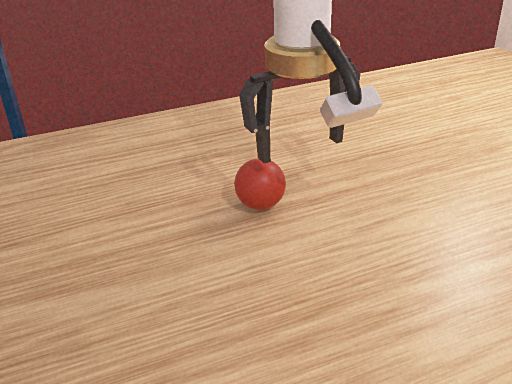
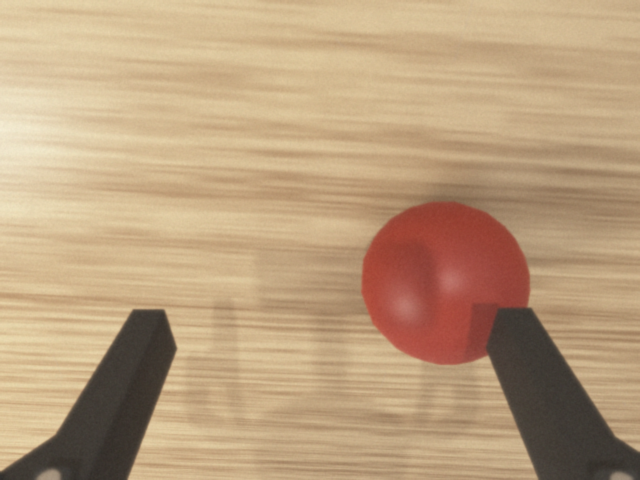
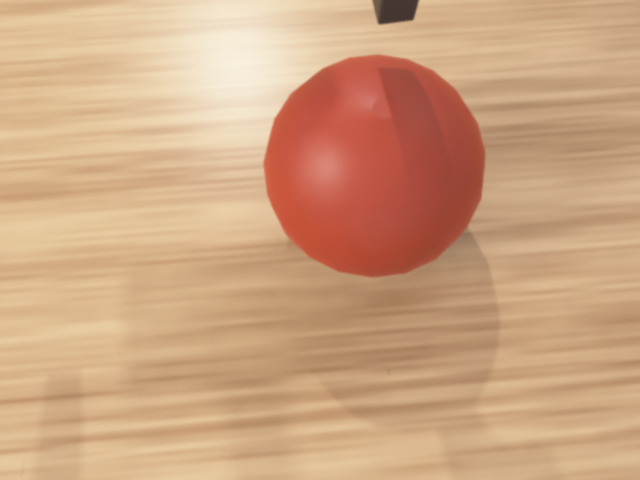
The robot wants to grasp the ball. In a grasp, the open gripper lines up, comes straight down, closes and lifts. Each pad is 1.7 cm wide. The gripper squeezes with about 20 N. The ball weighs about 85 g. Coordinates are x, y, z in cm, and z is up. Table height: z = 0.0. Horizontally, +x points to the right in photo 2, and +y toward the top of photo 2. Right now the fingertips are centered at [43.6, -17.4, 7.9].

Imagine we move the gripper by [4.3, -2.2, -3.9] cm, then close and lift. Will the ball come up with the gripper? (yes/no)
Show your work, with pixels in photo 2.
Open fingertips: [322, 295] and [555, 294]
Their height above the table: 4.0 cm
Way in: clear.
The fingers overlap it by 2.5 cm from their tips.
Width at the pads: 6.1 cm
Once gripped, the pads press on it about 10° from head-on.
Weight: about 85 g
Center of mass: [440, 281], 0.0 cm horizontally from the middle of where it's gripped
The pads can hold that.
Answer: yes

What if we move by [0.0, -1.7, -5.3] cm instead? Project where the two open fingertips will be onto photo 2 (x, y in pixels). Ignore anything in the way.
[219, 262] and [439, 260]

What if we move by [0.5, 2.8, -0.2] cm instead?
[172, 247] and [535, 245]

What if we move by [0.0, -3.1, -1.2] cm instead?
[199, 365] and [459, 365]

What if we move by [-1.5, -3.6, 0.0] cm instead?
[148, 403] and [419, 403]

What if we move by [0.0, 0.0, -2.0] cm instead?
[190, 283] and [470, 282]
